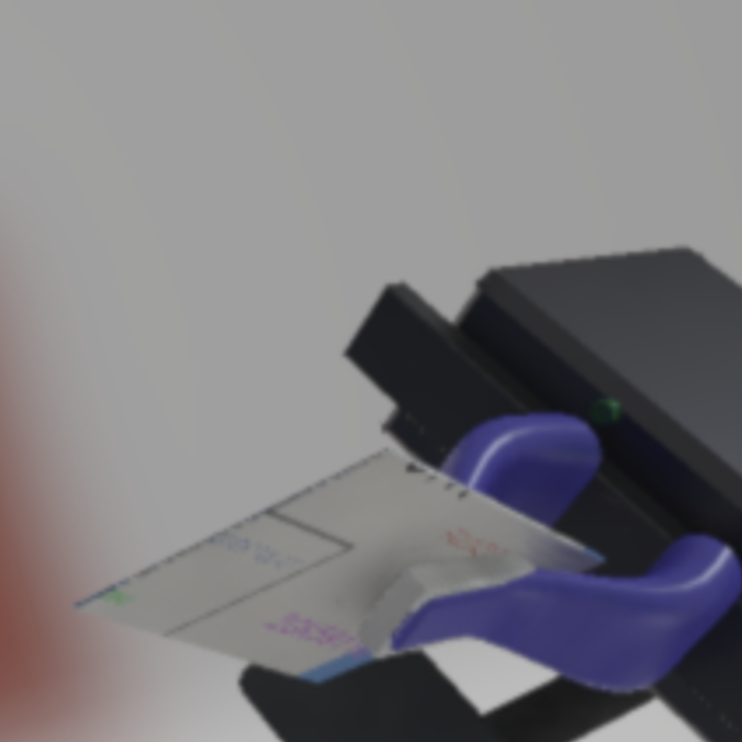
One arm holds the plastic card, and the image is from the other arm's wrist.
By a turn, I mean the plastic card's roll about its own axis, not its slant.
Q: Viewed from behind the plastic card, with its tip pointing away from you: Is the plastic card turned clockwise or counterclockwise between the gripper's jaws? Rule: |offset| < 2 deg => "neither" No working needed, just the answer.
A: counterclockwise
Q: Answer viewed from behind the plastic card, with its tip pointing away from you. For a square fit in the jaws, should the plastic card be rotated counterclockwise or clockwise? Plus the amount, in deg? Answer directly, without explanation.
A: clockwise, 17 deg
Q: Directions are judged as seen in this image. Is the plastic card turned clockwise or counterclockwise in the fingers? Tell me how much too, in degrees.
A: clockwise, 17 deg
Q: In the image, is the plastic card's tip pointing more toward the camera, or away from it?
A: toward
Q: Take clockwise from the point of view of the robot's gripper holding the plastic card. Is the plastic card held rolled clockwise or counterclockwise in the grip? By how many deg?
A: counterclockwise, 17 deg
